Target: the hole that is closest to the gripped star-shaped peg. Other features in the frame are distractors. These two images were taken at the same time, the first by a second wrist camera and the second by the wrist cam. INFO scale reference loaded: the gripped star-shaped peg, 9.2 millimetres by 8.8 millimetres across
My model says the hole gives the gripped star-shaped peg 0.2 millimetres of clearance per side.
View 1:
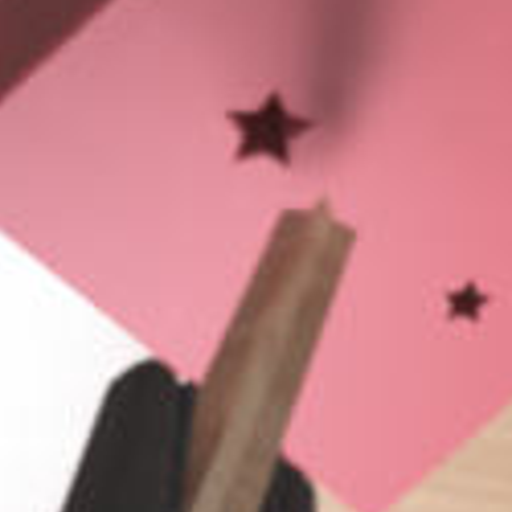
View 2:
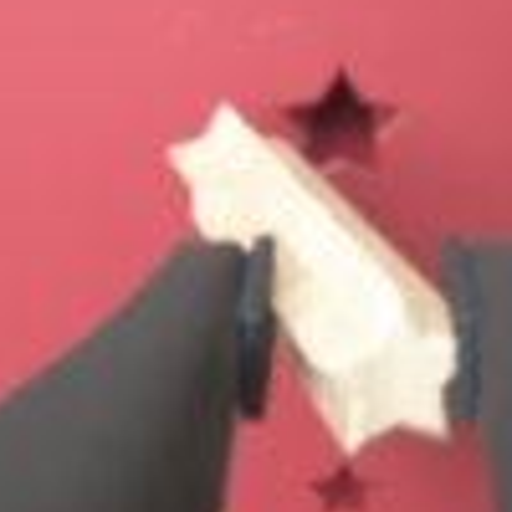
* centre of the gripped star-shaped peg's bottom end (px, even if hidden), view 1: (319, 228)
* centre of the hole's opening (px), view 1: (268, 130)
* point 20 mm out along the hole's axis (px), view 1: (275, 240)
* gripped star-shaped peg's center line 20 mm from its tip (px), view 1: (271, 343)
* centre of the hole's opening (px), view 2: (342, 130)
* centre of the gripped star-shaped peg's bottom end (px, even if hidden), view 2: (226, 162)
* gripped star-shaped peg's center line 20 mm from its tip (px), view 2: (281, 232)
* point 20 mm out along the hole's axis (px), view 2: (339, 238)
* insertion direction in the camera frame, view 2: [0.00, -0.47, 0.88]
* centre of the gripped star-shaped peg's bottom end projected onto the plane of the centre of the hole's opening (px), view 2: (233, 118)
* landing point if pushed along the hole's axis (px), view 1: (314, 180)
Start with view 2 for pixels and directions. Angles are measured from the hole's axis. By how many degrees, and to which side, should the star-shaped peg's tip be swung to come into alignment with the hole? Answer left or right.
14 degrees, right
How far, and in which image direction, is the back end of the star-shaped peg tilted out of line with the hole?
14° to the right
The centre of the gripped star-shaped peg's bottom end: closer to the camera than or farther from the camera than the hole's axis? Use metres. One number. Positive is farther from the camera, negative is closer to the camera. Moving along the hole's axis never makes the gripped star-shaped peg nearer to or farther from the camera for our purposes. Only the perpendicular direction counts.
-0.0001
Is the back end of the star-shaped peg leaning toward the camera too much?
Yes
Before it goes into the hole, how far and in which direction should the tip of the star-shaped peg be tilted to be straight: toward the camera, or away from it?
12° toward the camera
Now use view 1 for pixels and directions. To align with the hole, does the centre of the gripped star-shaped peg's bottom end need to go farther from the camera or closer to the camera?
closer
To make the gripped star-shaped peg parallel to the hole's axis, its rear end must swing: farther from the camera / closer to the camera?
farther
